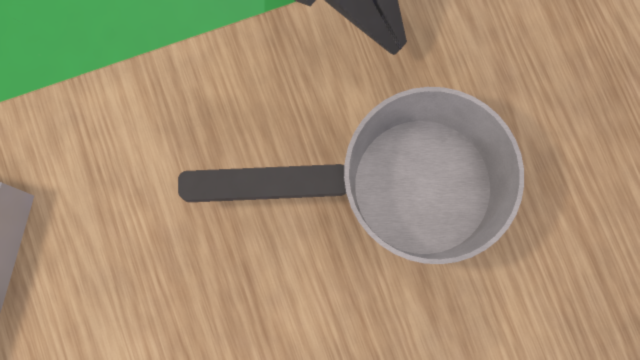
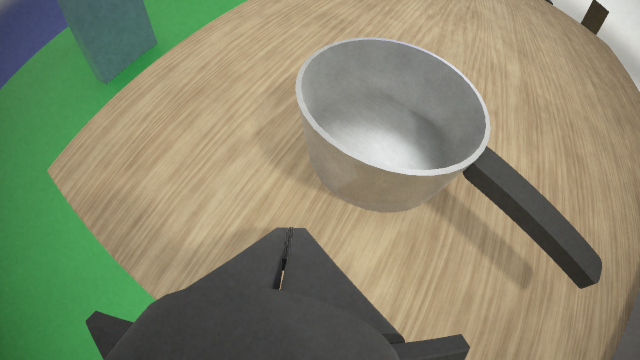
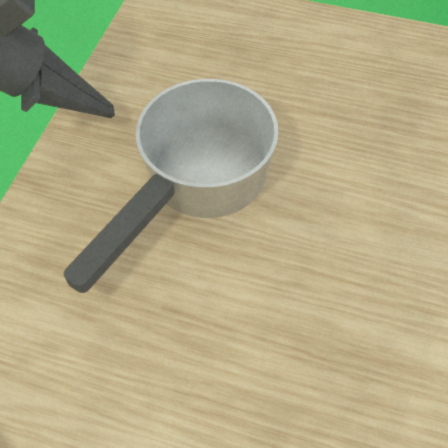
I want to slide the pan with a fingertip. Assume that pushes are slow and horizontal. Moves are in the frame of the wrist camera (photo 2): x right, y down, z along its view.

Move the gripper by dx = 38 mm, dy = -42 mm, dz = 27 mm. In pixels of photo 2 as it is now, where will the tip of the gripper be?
(356, 156)

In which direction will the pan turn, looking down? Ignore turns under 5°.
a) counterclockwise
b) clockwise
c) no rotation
c
